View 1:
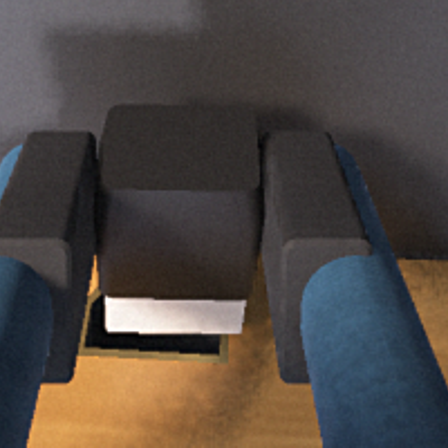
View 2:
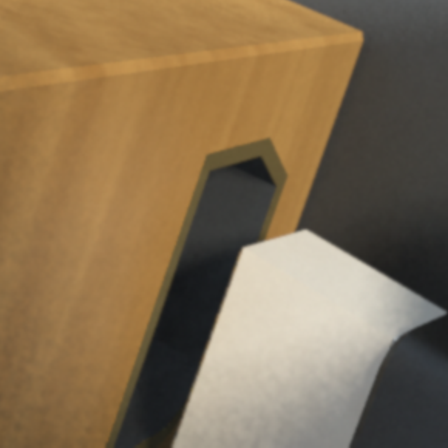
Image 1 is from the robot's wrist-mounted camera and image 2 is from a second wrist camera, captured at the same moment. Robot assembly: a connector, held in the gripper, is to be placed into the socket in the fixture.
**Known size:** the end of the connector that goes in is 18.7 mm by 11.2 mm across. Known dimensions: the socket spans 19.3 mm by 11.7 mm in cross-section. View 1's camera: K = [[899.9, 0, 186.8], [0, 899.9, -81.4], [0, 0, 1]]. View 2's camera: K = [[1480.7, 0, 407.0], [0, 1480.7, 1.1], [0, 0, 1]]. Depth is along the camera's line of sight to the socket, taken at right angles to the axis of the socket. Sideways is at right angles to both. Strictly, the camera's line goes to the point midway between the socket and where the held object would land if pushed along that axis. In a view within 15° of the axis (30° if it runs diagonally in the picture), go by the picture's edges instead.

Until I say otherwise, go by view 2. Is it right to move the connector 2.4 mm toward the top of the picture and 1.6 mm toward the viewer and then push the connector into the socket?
Not yet. Swing the connector's rear end 5° toward the top of the picture and 7° away from the viewer, pivoting on its tip. Turn it 3° clockwise, as seen from its rear end. Then make that move, and slide it straight in.
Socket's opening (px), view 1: (154, 315)
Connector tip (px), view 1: (174, 295)
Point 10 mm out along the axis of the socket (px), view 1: (154, 269)
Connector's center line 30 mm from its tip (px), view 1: (180, 170)
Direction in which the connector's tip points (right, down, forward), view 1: [-0.03, 0.78, 0.62]
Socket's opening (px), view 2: (203, 297)
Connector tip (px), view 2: (245, 363)
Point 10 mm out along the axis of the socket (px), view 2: (341, 367)
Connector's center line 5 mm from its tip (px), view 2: (307, 403)
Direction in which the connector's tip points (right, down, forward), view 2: [-0.81, -0.39, 0.43]
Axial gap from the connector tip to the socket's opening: 3.9 mm
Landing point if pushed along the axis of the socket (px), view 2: (193, 336)
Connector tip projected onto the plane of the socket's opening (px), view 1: (174, 313)
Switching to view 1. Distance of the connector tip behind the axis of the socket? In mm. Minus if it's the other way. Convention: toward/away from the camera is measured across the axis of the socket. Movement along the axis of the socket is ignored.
0.3
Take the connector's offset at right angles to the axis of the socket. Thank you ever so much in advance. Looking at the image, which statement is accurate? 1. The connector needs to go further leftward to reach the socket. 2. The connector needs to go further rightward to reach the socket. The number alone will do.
1
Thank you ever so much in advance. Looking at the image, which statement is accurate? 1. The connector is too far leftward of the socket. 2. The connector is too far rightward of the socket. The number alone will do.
2
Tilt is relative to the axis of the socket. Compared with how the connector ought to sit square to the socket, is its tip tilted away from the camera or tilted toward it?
Away from the camera
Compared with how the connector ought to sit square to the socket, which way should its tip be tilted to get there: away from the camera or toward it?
Toward it
